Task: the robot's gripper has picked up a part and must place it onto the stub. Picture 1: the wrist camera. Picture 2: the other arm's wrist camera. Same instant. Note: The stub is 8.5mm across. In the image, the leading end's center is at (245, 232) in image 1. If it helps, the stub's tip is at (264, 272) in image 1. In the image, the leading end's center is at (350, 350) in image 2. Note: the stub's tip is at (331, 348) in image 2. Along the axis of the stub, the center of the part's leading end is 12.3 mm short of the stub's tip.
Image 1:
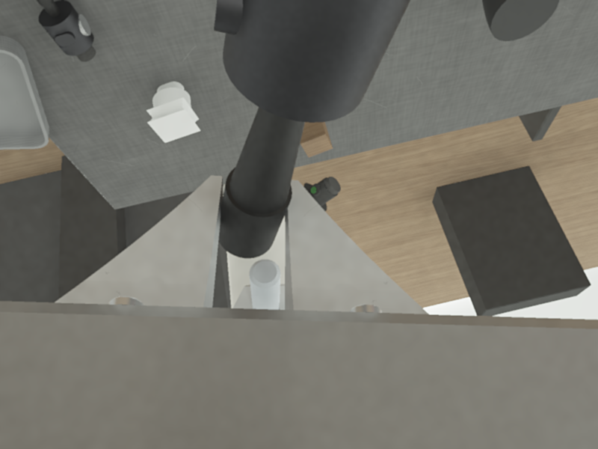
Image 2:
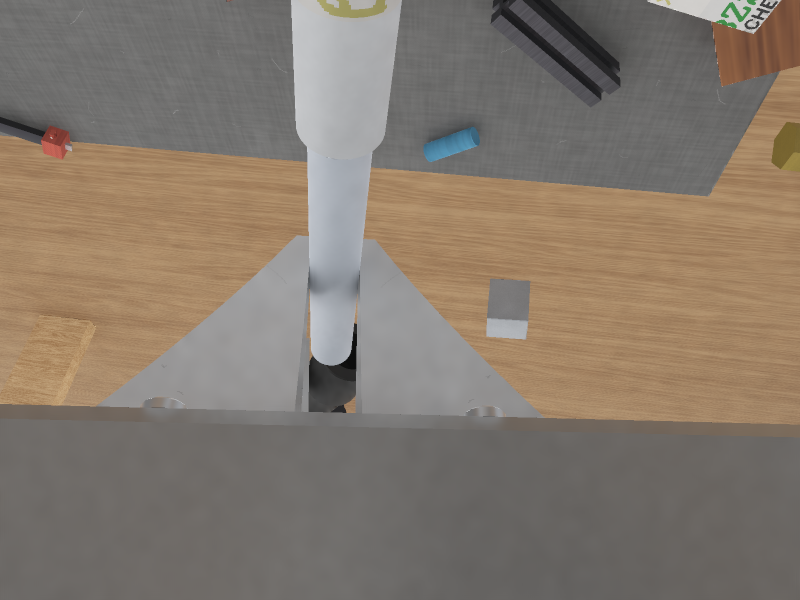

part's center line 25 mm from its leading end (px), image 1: (263, 173)
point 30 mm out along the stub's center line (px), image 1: (263, 217)
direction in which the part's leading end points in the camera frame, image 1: [-0.24, 0.51, 0.82]
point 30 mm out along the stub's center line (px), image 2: (328, 400)
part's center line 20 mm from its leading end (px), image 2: (332, 379)
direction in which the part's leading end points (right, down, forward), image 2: [0.31, -0.44, -0.85]
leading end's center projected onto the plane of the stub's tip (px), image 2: (353, 326)
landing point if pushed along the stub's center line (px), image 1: (247, 253)
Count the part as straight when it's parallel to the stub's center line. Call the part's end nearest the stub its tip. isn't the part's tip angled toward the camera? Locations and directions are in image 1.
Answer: yes
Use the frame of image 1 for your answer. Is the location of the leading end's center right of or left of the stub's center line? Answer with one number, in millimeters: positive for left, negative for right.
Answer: 4.3
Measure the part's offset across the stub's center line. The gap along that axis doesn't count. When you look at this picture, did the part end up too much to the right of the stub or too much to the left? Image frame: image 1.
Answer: left
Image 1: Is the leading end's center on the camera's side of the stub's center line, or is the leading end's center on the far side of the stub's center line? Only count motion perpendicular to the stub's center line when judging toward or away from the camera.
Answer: far side
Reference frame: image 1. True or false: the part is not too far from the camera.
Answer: False
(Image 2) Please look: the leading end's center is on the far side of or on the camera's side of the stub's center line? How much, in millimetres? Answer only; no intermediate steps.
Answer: 5.7 mm to the far side
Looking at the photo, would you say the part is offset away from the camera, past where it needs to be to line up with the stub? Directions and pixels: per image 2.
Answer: Yes
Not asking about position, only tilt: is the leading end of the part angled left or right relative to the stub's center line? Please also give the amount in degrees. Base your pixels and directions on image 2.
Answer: 11.5° right
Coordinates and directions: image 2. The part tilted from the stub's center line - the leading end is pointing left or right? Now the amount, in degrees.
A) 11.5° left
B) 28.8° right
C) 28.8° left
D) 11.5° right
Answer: D
